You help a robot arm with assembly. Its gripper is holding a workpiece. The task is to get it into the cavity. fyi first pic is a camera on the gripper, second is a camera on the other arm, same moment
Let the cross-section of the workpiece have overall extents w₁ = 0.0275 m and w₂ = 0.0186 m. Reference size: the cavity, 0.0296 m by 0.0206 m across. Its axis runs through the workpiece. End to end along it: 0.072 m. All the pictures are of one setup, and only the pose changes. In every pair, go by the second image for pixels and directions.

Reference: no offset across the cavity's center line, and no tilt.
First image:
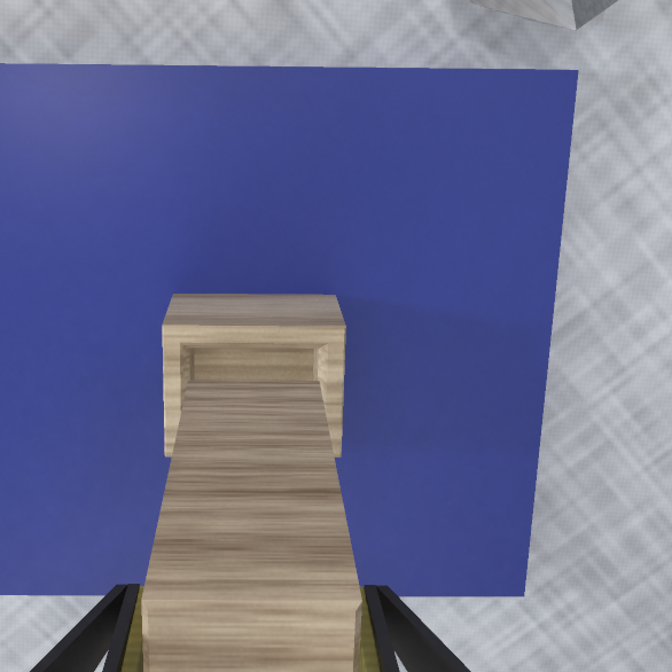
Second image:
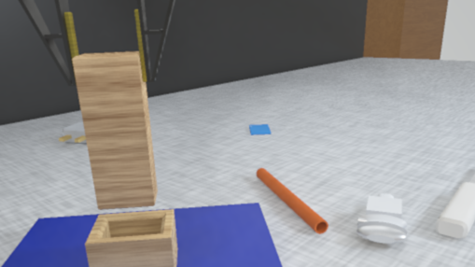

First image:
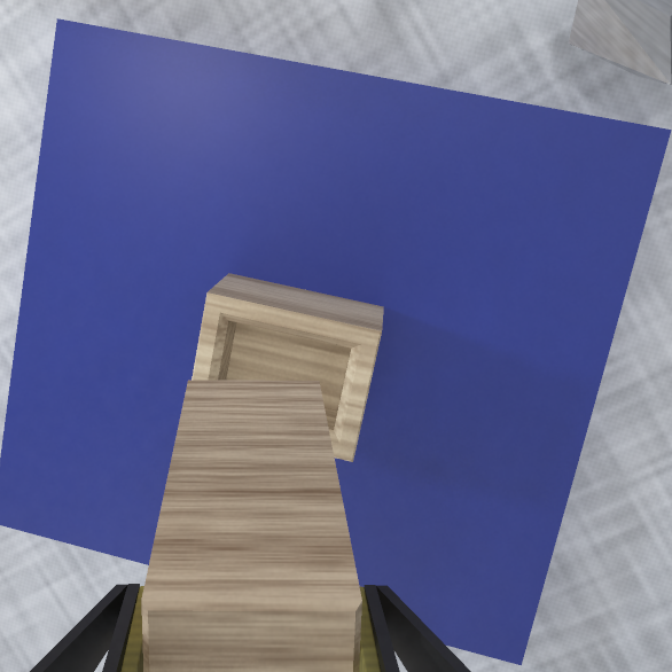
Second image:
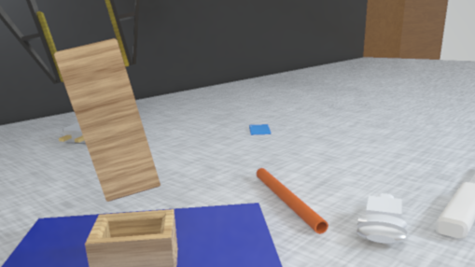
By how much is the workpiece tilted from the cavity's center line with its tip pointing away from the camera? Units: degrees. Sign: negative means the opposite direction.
-4.6
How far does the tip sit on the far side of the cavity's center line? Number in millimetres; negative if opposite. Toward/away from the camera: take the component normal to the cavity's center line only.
3.5
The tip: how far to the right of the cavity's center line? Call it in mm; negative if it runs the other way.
3.1
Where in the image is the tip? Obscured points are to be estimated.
[133, 189]

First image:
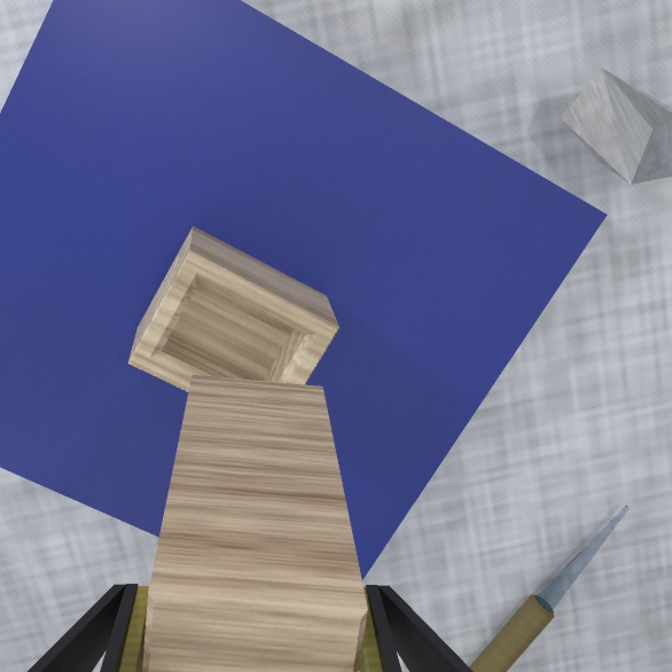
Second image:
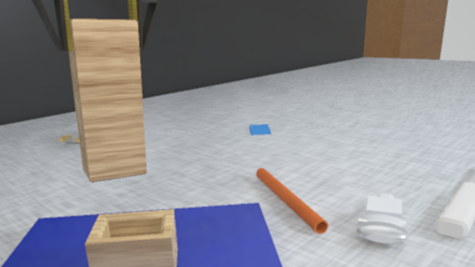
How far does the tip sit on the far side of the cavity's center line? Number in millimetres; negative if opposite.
4.3
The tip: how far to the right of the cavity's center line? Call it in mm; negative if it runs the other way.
-5.1
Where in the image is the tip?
[114, 173]

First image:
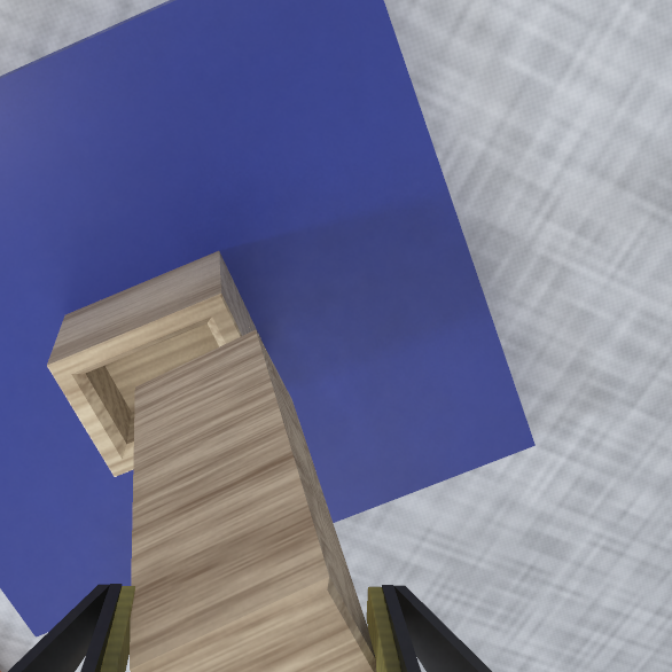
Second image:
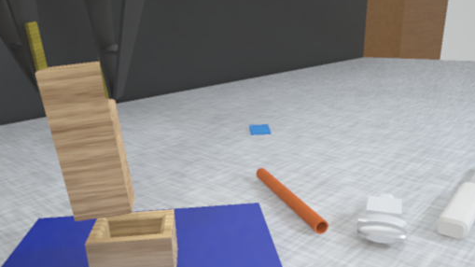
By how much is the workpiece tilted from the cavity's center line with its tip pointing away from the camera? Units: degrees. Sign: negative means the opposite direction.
-1.4
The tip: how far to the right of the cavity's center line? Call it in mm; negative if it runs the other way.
-11.7
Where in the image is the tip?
[106, 210]
